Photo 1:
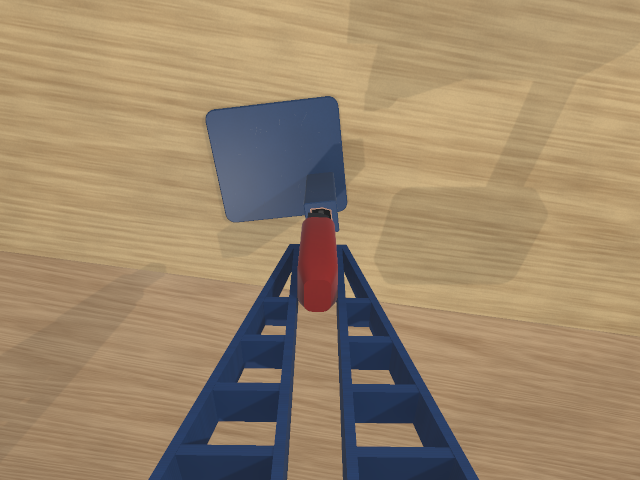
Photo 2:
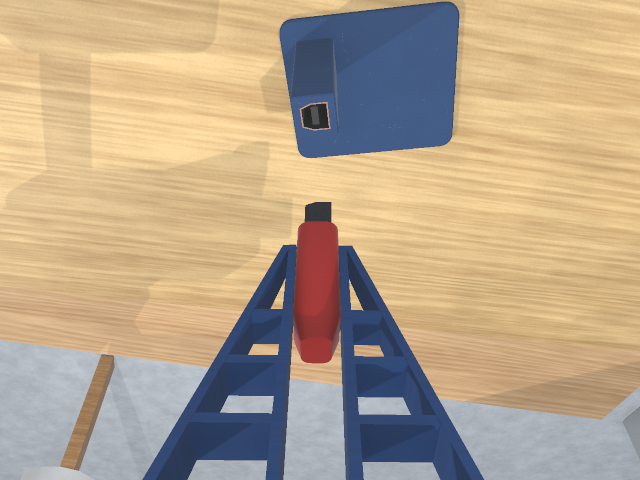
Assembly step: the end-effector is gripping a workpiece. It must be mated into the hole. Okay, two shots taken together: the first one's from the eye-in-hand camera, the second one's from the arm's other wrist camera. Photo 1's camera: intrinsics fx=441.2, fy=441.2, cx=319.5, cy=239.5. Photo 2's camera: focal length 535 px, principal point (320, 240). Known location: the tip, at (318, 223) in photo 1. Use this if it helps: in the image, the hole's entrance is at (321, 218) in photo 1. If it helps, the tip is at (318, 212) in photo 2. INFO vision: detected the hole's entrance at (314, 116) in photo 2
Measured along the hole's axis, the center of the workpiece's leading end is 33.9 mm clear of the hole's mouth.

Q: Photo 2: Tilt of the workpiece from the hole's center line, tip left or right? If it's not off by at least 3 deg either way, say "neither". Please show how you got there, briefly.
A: Tip at (318, 212)
30 mm back along its center line: (317, 289)
If it were straight, that would be at (317, 289)
The difference has a component of 0.0 px right
At about 4.09 px/mm, that's 0.0 / 4.09 = 0.0 mm
Its back end leans asin(0.0 / 30) = 0° that way
Answer: neither
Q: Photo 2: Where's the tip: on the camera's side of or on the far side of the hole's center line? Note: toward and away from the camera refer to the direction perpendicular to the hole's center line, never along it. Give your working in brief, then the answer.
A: Photo 2: tip at (318, 212), hole at (314, 116)
Photo 1: tip at (318, 223), hole at (321, 218)
Let g be the gap along the axis, d the offset away from photo 2's camera, and s the offset to the right in photo 2
s ≈ 1.5 mm
In photo 2 it looks 26.6 mm out along the axis: 0.49 g + 0.87 d - 0.01 s = 26.6
In photo 1 it looks 1.8 mm out along the axis: 0.37 g - 0.93 d - 0.03 s = 1.8
Solving: g = 33.9 mm, d = 11.5 mm
Answer: Far side
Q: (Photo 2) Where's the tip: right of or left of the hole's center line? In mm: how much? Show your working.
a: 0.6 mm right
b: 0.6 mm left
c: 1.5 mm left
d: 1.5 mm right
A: Tip at (318, 212), hole at (314, 116)
Gap along the axis ≈ 33.9 mm
Pushed straight in, it lands at (319, 148)
Its miss has a component of 4.6 px right
Scale that way ≈ 3.07 px/mm
Offset = 4.6 / 3.07 = 1.5 mm
Answer: d
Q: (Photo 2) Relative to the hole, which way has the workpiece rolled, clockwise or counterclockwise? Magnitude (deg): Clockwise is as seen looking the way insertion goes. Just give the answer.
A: 7 deg clockwise
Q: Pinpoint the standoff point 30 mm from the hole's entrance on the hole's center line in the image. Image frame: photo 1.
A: (321, 248)
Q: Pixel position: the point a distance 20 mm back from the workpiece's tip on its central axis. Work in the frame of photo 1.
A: (318, 247)
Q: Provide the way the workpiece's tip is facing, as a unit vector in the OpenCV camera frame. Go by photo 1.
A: [0.00, -0.41, 0.91]
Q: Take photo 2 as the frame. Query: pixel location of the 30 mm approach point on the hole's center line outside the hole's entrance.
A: (313, 170)
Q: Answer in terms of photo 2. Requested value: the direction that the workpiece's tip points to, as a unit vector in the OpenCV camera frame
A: [0.01, -0.67, 0.74]
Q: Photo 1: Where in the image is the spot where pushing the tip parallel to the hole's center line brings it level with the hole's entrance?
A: (318, 192)
